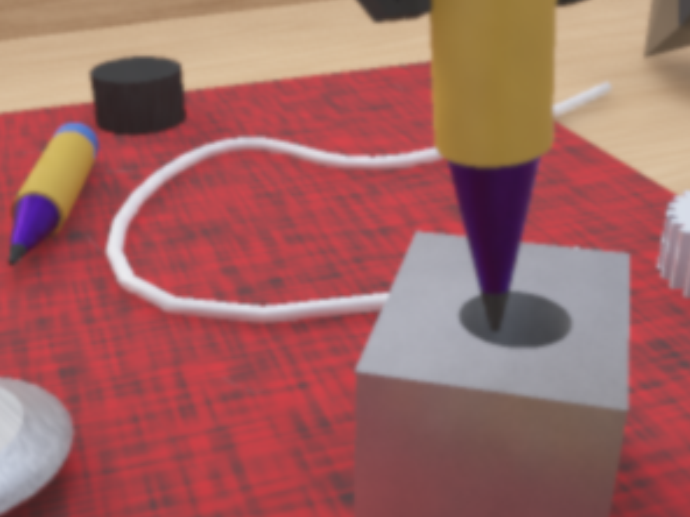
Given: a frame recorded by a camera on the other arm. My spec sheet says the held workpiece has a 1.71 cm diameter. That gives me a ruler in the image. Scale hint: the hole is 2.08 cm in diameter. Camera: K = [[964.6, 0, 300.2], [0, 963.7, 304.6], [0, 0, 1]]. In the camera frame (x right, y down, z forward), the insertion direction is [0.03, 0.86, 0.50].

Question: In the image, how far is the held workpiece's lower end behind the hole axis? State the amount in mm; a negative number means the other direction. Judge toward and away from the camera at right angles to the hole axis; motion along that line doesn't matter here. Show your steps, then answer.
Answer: Lower end at [495, 329], hole at [514, 318]
Gap along the axis ≈ 8.5 mm
Pushed straight in, it lands at [491, 371]
Its miss has a component of 55.4 px toward the viewer
Scale that way ≈ 2.99 px/mm
Offset = 55.4 / 2.99 = 18.5 mm
=> -18.5
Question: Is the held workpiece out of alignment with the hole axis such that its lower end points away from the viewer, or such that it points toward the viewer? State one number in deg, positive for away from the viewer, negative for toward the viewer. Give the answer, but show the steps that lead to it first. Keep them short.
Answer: Lower end at [495, 329]
50 mm back along its center line: [492, 29]
If it were straight, that would be at [521, 24]
The difference has a component of 4.1 px toward the viewer
At about 1.85 px/mm, that's 4.1 / 1.85 = 2.2 mm
Its back end leans asin(2.2 / 50) = 3° that way, so its lower end points away from the viewer
=> 3
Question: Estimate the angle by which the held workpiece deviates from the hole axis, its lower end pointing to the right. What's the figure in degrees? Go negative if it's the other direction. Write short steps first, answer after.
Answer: Lower end at [495, 329]
50 mm back along its center line: [492, 29]
If it were straight, that would be at [521, 24]
The difference has a component of 28.8 px to the left
At about 7.32 px/mm, that's 28.8 / 7.32 = 3.9 mm
Its back end leans asin(3.9 / 50) = 4° that way, so its lower end points to the right
=> 4
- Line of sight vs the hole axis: 59°
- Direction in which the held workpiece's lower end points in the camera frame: [0.11, 0.85, 0.52]
